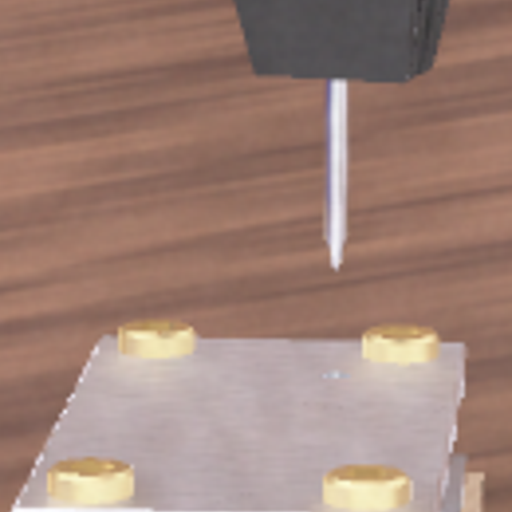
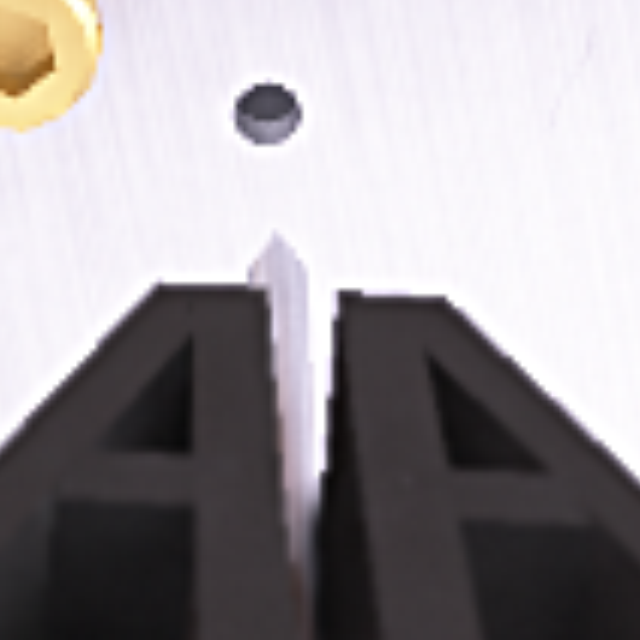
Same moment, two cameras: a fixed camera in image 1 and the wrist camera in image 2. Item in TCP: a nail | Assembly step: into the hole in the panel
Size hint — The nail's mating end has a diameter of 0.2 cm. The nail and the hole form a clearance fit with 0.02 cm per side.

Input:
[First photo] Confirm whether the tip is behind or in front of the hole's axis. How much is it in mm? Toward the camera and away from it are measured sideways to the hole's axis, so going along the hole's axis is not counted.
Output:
in front, 0.2 mm
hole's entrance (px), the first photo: [336, 375]
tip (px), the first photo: [336, 268]
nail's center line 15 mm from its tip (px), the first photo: [336, 91]
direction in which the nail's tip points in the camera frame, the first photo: [0.00, 1.00, 0.06]
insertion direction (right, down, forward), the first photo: [0.00, 1.00, 0.06]
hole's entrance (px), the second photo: [267, 114]
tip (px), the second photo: [275, 234]
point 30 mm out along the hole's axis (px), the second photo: [282, 586]
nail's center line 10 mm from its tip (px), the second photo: [281, 389]
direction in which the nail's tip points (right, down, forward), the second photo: [-0.01, -0.28, 0.96]
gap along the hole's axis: 9.1 mm
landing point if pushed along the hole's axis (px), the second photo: [271, 114]
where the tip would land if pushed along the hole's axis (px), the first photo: [335, 376]
